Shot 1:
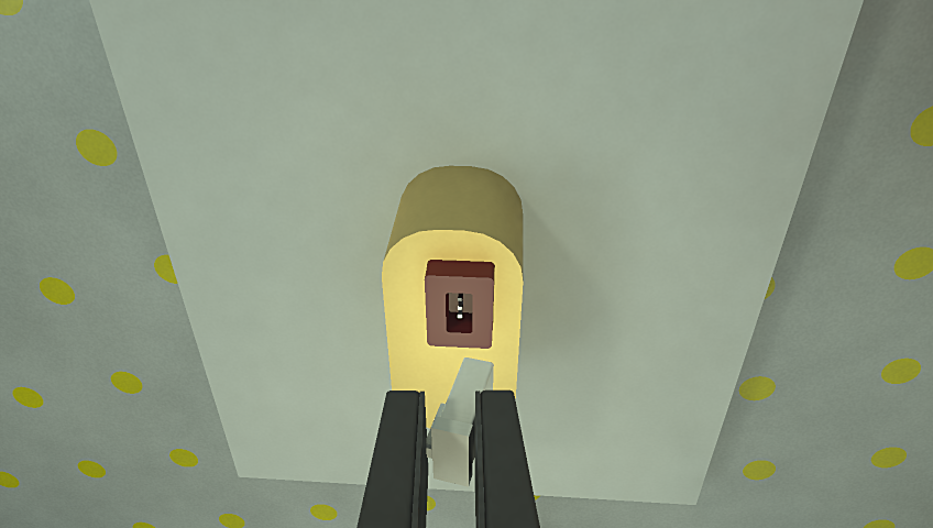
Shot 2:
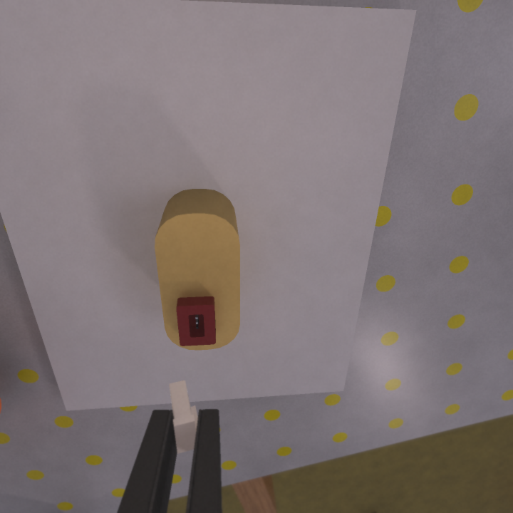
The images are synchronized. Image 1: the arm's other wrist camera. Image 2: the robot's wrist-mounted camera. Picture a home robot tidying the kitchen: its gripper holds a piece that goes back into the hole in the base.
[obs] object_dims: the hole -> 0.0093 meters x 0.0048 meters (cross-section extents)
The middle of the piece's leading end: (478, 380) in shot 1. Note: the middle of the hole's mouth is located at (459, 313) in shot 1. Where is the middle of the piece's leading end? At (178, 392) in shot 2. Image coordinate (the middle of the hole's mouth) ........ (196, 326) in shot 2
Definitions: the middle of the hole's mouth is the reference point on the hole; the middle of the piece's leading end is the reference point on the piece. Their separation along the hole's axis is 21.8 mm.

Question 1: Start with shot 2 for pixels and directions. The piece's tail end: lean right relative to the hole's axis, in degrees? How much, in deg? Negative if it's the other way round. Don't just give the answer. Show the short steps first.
Tip at (178, 392)
10 mm back along its center line: (183, 422)
If it were straight, that would be at (175, 423)
The difference has a component of 8.0 px right
At about 3.94 px/mm, that's 8.0 / 3.94 = 2.0 mm
Its tail end leans asin(2.0 / 10) = 12° that way, so its tip points left
So: 12
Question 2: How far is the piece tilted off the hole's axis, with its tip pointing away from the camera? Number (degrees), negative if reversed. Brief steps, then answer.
If it were straight, the piece would be seen about 49° from end-on
It's seen about 48° from end-on
Its tail end leans 49 - 48 = 1° closer to the camera, so its tip points farther from the camera
So: 1
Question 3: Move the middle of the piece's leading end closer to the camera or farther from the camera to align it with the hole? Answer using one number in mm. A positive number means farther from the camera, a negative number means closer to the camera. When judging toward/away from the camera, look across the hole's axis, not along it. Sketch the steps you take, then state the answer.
Shot 2: tip at (178, 392), hole at (196, 326)
Shot 1: tip at (478, 380), hole at (459, 313)
Let g be the gap along the axis, d the offset away from shot 2's camera, and s the offset to the right in shot 2
s ≈ -3.8 mm
In shot 2 it looks 18.5 mm out along the axis: 0.63 g + 0.78 d + 0.02 s = 18.5
In shot 1 it looks 9.5 mm out along the axis: 0.65 g - 0.76 d - 0.03 s = 9.5
Solving: g = 21.7 mm, d = 6.2 mm
So: -6.2
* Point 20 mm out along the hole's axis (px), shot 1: (449, 396)
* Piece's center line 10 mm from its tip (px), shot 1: (460, 431)
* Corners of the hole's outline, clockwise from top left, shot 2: (188, 314), (203, 314), (204, 336), (190, 337)
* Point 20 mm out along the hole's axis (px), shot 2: (193, 371)
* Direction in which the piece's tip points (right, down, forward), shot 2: [-0.31, -0.45, 0.84]
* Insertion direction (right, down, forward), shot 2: [-0.11, -0.47, 0.88]
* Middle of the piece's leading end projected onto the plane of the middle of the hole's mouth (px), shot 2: (183, 340)
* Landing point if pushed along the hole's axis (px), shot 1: (485, 289)
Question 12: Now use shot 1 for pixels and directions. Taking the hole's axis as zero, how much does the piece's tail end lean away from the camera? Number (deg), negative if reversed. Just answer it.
1
